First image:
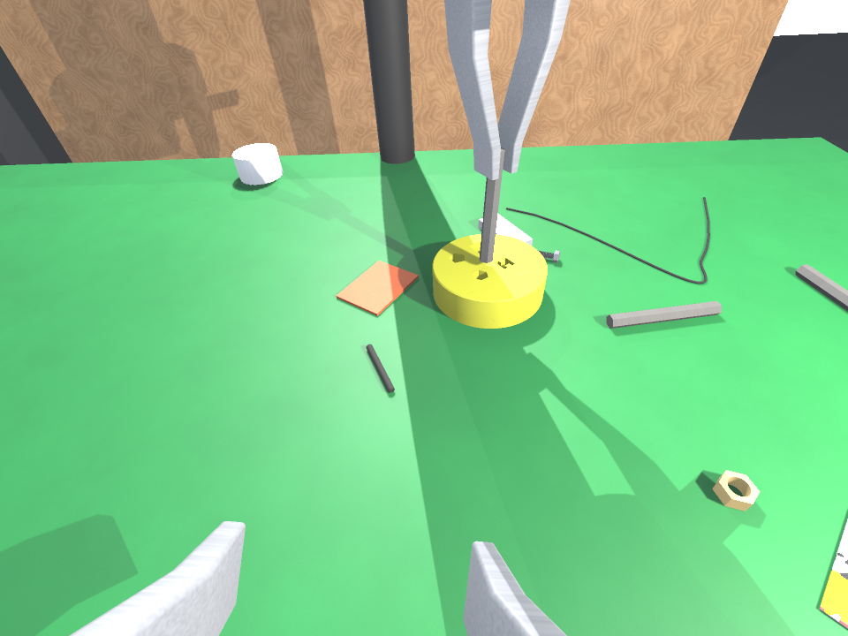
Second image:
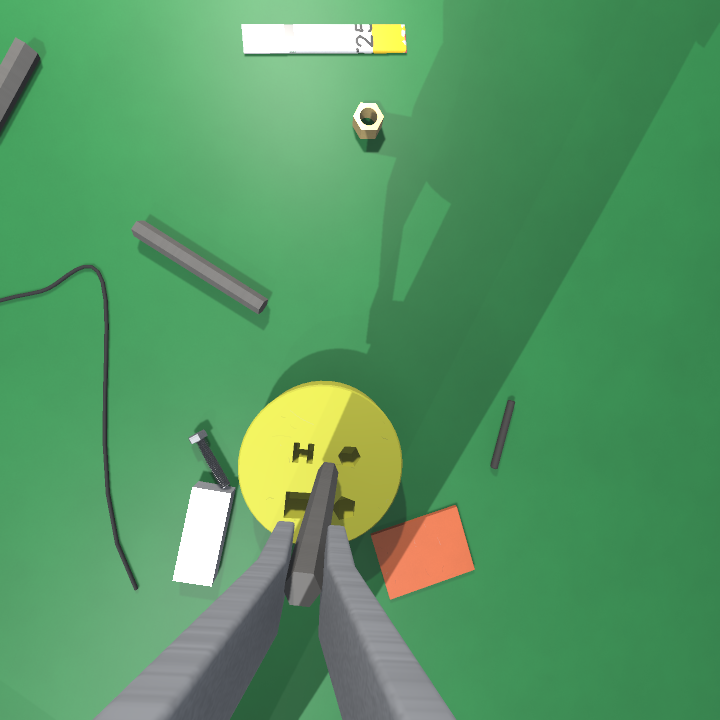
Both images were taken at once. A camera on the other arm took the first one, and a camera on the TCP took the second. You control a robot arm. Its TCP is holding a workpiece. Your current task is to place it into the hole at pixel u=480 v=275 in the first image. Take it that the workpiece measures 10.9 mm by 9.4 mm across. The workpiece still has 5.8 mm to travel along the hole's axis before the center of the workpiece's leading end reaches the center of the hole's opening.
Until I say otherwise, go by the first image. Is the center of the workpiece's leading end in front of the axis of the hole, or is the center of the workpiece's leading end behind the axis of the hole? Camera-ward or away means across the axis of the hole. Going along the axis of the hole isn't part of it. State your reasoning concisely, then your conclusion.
The first image: leading end at (485, 259), hole at (480, 275)
The second image: leading end at (328, 471), hole at (349, 456)
Let g be the gap along the axis, d the offset away from the first image's camera, and s the offset to the right in the first image
s ≈ 3.6 mm
In the first image it looks 12.1 mm out along the axis: 0.8 g + 0.61 d = 12.1
In the second image it looks -12.3 mm across the axis (right is positive): -0.84 d - 0.55 s = -12.3
Solving: g = 5.8 mm, d = 12.3 mm
Answer: behind

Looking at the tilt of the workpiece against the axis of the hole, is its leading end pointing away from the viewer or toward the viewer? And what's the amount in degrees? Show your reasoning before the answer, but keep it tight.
Leading end at (485, 259)
50 mm back along its center line: (492, 198)
If it were straight, that would be at (489, 200)
The difference has a component of 2.5 px away from the viewer
At about 0.69 px/mm, that's 2.5 / 0.69 = 3.6 mm
Its back end leans asin(3.6 / 50) = 4° that way, so its leading end points toward the viewer
Answer: toward, 4°

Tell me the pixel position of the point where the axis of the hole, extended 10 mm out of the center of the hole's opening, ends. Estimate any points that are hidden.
(480, 264)

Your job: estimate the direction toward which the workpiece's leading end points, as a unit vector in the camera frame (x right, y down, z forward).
[0.01, 0.78, 0.63]

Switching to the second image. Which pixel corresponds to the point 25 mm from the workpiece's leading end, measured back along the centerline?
(323, 492)

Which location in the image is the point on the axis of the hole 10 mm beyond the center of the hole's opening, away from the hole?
(350, 462)

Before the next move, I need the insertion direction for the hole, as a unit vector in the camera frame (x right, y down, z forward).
[-0.08, -0.02, 1.00]

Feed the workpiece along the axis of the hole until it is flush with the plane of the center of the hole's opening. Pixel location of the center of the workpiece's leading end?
(328, 467)

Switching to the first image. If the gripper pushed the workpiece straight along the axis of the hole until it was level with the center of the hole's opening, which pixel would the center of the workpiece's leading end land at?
(485, 265)

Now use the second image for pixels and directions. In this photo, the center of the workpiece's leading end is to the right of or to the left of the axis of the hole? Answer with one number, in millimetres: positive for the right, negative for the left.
-11.8

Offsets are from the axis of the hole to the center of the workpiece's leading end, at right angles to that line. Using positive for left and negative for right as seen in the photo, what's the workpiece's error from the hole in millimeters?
+11.8 mm
